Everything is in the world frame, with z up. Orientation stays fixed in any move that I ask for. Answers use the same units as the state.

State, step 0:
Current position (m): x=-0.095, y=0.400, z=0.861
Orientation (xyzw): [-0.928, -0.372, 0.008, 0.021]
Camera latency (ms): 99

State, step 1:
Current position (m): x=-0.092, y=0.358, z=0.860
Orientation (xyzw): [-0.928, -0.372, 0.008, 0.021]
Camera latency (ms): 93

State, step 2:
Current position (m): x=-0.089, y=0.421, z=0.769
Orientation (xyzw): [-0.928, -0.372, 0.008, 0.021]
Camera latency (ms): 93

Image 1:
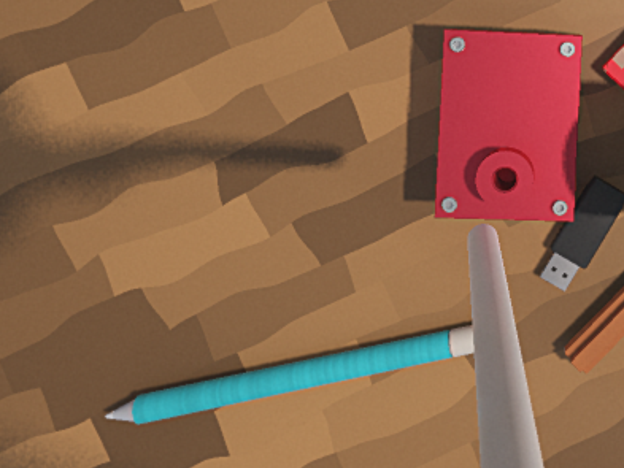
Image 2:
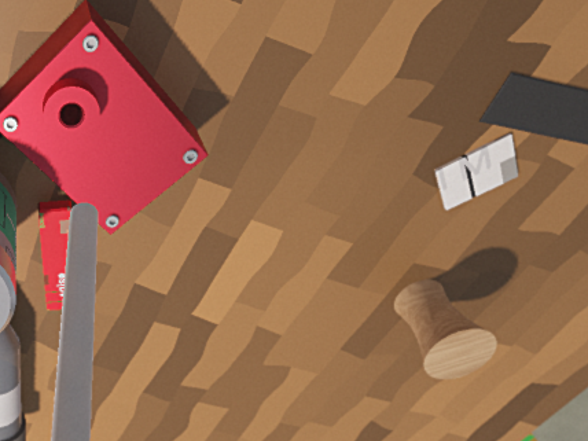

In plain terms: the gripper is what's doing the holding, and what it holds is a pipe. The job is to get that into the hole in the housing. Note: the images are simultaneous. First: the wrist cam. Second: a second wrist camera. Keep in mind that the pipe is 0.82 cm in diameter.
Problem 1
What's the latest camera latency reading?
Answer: 93 ms
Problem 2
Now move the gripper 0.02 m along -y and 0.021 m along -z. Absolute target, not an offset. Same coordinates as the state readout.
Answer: x=-0.089, y=0.401, z=0.748
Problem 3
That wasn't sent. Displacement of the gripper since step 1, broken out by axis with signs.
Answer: x=0.003, y=0.063, z=-0.091
